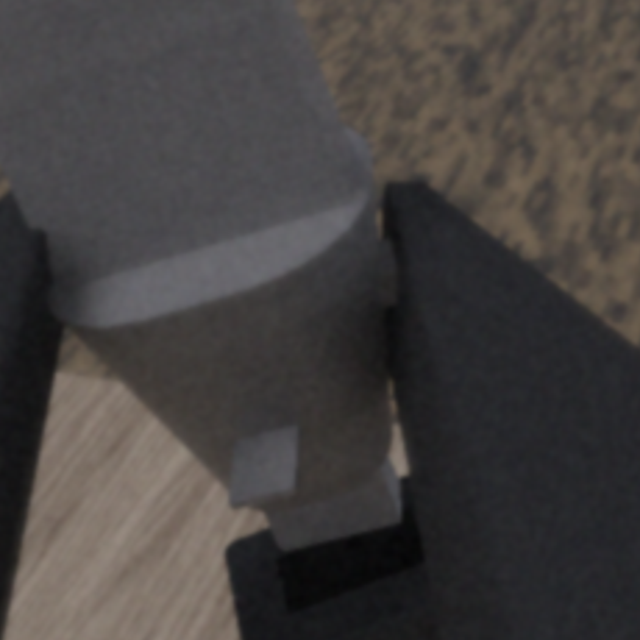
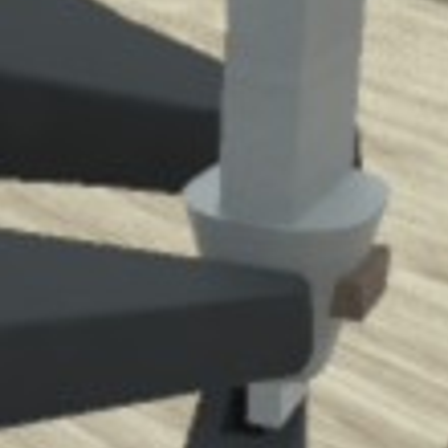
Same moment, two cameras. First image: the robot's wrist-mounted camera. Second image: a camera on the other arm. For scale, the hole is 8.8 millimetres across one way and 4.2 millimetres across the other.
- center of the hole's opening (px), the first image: (351, 559)
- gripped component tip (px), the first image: (342, 517)
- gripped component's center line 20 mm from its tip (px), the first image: (221, 243)
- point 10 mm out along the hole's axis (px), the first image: (303, 423)
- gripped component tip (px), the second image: (277, 407)
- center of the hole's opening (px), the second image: (248, 409)
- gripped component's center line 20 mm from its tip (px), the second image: (288, 210)
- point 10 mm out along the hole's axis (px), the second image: (247, 317)
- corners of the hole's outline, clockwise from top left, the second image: (232, 385), (275, 387), (265, 435), (219, 433)
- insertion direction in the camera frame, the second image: [-0.05, 0.90, 0.44]
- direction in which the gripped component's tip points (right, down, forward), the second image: [-0.10, 0.92, 0.38]
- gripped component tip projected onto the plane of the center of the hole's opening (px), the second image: (277, 412)
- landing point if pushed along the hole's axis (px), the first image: (344, 524)
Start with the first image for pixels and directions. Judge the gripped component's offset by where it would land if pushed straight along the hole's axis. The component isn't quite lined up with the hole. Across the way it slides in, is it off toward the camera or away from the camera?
away
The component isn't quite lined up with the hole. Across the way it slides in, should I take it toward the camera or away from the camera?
toward
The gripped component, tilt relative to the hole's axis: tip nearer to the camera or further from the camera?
nearer
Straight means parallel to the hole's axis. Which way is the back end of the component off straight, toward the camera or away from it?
Away from the camera, by 3°.
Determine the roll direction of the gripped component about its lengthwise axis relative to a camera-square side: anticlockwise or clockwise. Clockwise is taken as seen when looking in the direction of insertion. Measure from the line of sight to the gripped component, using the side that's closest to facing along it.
clockwise
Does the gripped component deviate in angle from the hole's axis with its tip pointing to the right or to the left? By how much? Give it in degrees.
4° right
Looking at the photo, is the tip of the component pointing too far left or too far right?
It's pointing too far right.
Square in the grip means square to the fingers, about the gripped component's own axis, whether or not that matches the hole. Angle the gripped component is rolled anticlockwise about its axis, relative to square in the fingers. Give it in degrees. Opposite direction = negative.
-6
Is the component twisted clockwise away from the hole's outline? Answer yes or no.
Yes
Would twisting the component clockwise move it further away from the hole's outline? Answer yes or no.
Yes
